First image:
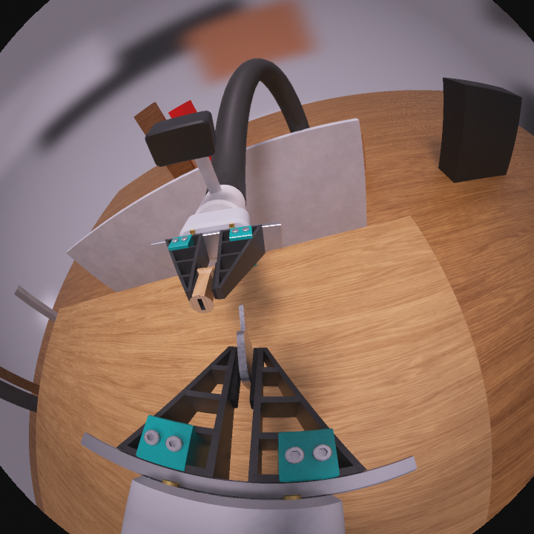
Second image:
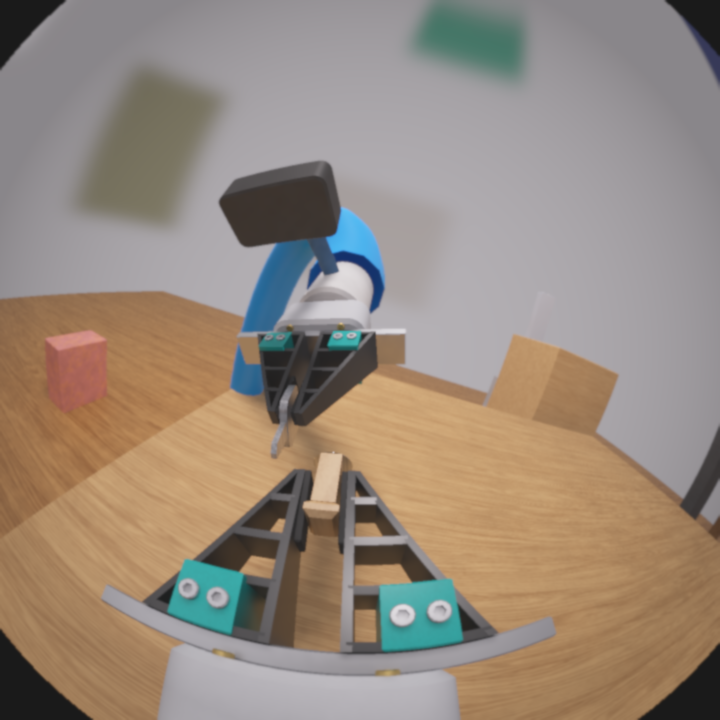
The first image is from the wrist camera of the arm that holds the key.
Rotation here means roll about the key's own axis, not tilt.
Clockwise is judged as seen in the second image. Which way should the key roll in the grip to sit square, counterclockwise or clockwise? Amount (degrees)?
5° counterclockwise
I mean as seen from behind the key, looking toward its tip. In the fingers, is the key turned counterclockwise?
Yes
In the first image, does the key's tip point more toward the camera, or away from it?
Away
